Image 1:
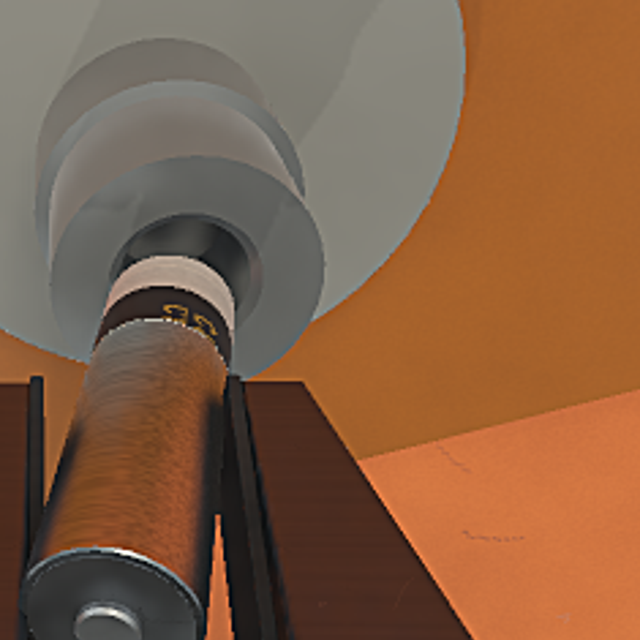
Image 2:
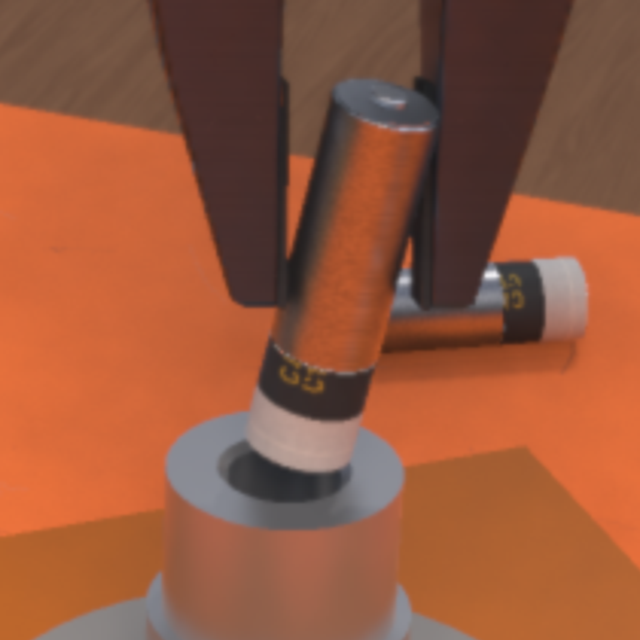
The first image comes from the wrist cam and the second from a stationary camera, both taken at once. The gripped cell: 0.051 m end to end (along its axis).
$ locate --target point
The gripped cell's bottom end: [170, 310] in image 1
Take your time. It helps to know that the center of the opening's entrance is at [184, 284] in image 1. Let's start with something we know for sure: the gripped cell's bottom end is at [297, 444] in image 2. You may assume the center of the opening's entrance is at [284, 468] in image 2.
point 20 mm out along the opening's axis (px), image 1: [207, 376]
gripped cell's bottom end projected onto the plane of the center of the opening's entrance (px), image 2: [297, 459]
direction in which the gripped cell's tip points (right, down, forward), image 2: [-0.20, 0.91, 0.37]

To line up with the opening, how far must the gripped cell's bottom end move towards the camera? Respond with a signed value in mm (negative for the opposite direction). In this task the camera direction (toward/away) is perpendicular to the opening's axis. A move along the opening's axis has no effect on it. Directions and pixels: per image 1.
1.7
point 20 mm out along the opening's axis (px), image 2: [290, 331]
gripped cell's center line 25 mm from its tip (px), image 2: [341, 276]
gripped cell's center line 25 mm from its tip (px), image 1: [146, 434]
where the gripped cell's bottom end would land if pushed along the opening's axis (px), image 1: [168, 300]

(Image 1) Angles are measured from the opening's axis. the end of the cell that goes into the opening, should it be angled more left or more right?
left

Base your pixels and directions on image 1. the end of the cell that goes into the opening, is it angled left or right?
right

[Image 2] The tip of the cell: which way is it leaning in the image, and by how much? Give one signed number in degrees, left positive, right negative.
11°

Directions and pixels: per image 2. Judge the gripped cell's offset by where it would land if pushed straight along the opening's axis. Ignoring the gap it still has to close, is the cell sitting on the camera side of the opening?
No

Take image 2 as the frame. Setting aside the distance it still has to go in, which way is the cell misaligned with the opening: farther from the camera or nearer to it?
Farther

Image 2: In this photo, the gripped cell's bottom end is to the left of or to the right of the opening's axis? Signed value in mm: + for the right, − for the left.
1.6
